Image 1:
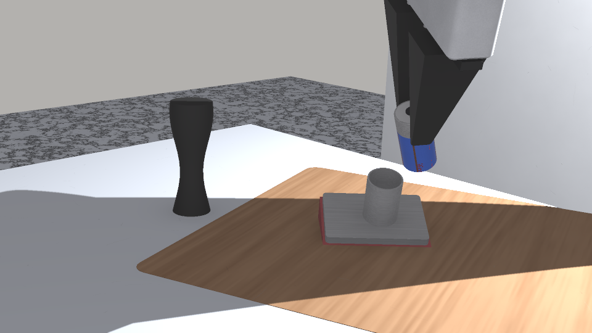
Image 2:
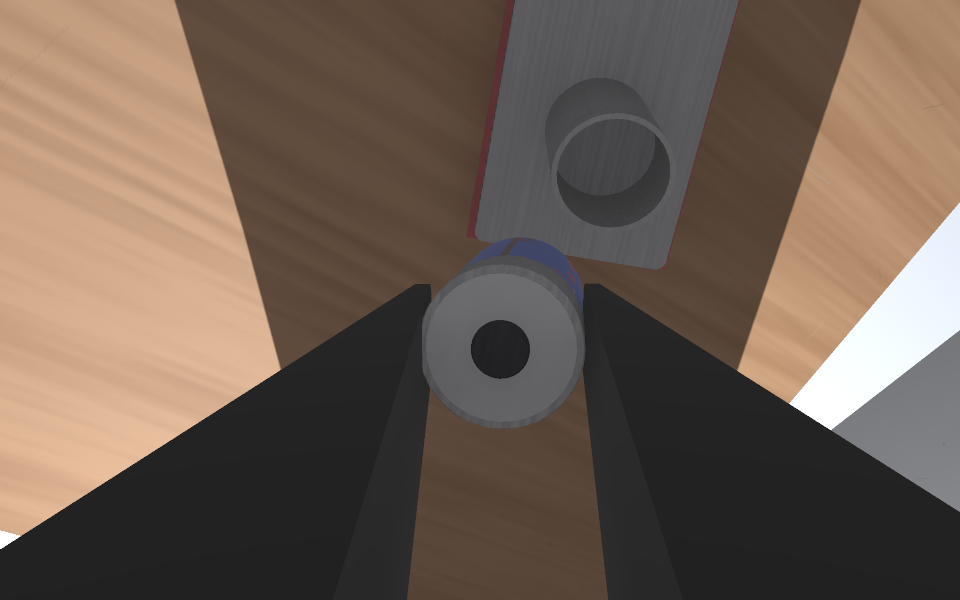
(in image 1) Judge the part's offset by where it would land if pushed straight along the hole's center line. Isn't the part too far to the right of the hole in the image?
Yes

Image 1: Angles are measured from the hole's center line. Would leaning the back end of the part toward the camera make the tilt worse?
Yes

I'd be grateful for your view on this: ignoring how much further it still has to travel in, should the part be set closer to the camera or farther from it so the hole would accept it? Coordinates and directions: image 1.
farther

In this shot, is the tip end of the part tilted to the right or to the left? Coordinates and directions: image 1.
It's tilted to the right.

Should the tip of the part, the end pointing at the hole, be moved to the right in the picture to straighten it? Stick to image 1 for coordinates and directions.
No
